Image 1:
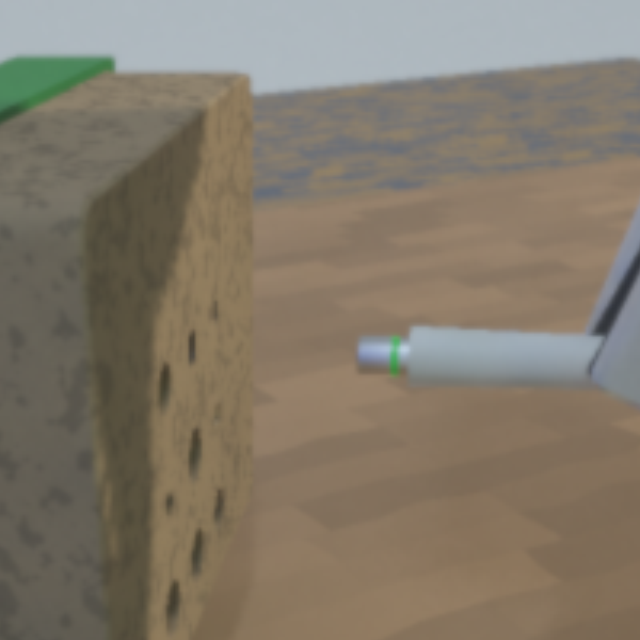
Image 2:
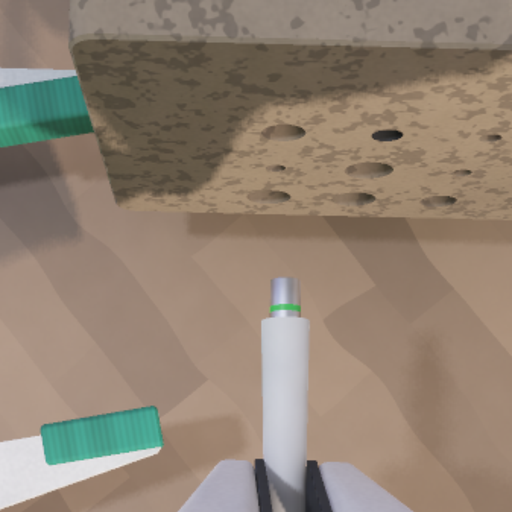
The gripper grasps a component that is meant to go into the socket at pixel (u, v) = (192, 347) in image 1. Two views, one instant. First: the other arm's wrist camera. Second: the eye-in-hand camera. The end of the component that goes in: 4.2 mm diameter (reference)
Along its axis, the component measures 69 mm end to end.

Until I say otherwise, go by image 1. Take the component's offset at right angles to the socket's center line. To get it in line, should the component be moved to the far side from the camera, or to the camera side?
To the far side from the camera, 15.3 mm.
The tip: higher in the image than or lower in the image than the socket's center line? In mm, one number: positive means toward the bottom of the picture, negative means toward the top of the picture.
-0.2
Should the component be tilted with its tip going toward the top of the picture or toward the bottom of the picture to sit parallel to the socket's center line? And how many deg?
1° up
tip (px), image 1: (358, 354)
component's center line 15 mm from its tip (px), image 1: (498, 359)
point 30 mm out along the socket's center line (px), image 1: (435, 360)
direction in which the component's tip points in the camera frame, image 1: [-0.98, -0.06, 0.17]
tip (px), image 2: (285, 280)
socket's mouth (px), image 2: (387, 135)
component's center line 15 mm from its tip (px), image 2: (285, 391)
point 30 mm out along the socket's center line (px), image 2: (383, 347)
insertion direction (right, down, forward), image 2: [0.02, -1.00, 0.03]
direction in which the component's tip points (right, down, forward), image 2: [0.01, -1.00, 0.05]
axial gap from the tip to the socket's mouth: 22.1 mm
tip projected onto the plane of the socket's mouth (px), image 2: (288, 118)
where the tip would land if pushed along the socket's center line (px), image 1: (163, 344)
